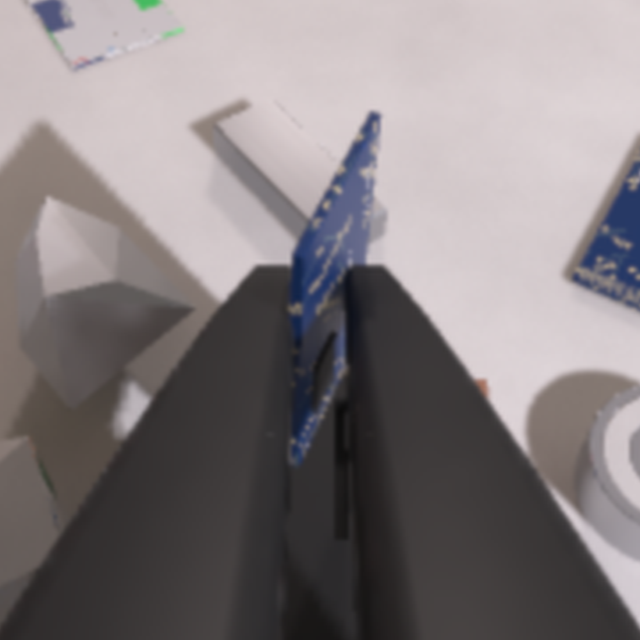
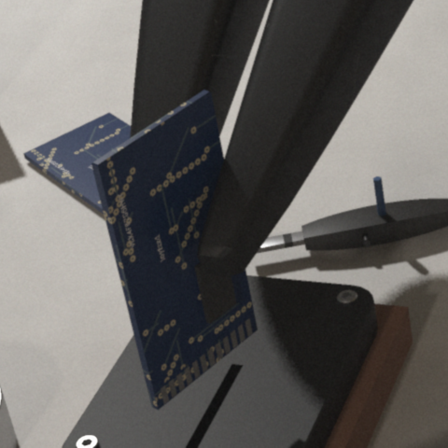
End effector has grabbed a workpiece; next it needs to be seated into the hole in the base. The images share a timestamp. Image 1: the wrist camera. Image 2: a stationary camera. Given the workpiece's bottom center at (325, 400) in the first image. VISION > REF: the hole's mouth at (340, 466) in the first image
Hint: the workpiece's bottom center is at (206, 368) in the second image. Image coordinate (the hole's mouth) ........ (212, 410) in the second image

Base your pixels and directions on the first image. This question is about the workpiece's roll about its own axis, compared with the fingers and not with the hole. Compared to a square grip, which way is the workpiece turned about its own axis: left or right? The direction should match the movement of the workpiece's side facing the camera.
Left
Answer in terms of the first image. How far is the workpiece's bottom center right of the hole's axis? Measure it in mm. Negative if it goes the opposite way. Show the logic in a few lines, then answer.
Bottom at (325, 400), hole at (340, 466)
Gap along the axis ≈ 14.6 mm
Pushed straight in, it lands at (322, 443)
Its miss has a component of 20.4 px left
Scale that way ≈ 5.73 px/mm
Offset = 20.4 / 5.73 = 3.6 mm
Answer: -3.6
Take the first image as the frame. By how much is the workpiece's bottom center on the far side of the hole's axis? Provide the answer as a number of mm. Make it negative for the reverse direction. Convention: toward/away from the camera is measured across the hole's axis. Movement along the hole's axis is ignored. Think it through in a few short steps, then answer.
The first image: bottom at (325, 400), hole at (340, 466)
The second image: bottom at (206, 368), hole at (212, 410)
Let g be the gap along the axis, d the offset away from the first image's camera, and s the offset to the right in the first image
s ≈ -3.6 mm
In the first image it looks 10.4 mm out along the axis: 0.46 g + 0.89 d + 0.02 s = 10.4
In the second image it looks 7.7 mm out along the axis: 0.77 g - 0.53 d + 0.36 s = 7.7
Solving: g = 14.6 mm, d = 4.2 mm
Answer: 4.2
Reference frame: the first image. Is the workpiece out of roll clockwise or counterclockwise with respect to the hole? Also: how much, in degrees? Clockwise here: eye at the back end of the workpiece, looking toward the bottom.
Clockwise, 22 degrees
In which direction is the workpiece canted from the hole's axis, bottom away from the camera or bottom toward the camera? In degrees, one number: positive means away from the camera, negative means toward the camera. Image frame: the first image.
0
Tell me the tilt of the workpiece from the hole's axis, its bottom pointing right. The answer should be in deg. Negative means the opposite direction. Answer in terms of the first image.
0
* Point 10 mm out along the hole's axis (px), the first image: (343, 438)
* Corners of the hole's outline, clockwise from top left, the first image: (333, 398), (346, 399), (349, 539), (334, 539)
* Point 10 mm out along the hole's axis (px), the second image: (203, 369)
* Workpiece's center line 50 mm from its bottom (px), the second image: (155, 137)
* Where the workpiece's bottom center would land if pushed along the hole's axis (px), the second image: (219, 427)
